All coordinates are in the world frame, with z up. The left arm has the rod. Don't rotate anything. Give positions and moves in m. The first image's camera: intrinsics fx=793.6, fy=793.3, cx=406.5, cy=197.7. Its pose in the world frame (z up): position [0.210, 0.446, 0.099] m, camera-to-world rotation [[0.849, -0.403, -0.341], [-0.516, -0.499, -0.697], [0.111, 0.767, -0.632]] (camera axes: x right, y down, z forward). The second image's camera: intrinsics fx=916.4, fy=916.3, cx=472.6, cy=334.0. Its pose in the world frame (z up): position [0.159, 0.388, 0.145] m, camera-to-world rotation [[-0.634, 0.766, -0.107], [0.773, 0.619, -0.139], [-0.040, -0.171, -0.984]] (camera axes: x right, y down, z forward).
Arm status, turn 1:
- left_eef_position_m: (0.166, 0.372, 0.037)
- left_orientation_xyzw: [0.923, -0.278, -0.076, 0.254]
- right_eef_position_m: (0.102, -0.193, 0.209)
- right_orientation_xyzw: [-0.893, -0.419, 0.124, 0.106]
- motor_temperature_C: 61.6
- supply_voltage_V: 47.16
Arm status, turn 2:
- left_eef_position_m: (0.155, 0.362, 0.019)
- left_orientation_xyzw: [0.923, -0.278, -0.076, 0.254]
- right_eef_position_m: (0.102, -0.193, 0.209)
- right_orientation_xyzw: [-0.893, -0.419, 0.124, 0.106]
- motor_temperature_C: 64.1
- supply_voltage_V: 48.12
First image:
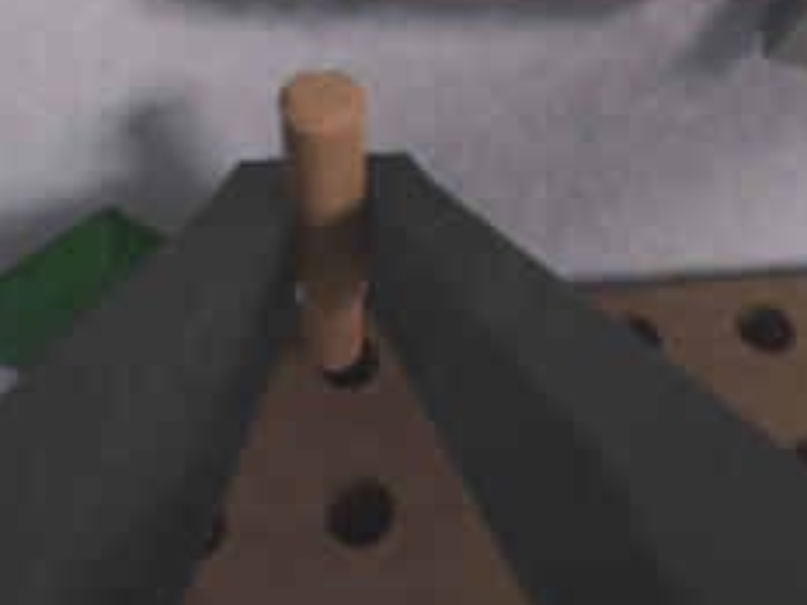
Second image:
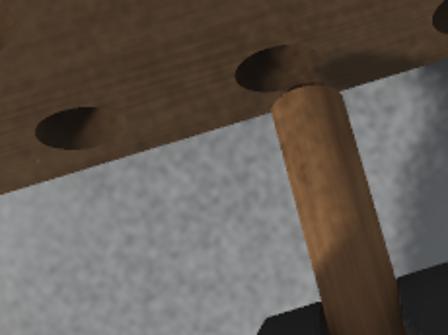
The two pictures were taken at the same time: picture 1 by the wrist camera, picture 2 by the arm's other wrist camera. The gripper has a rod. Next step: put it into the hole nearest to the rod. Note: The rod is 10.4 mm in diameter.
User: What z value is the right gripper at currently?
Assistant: 0.209
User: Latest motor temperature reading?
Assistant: 64.1 C
